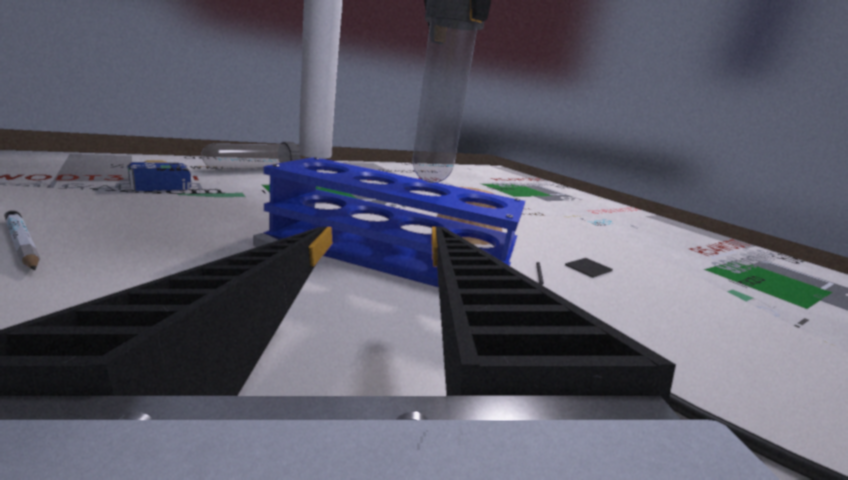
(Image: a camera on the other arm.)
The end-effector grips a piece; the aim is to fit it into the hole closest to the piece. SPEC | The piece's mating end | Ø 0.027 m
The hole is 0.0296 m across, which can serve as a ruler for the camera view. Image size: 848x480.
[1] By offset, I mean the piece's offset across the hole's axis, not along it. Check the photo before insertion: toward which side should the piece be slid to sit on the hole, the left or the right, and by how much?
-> The left, 2 mm
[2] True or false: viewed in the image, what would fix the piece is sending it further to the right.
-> False
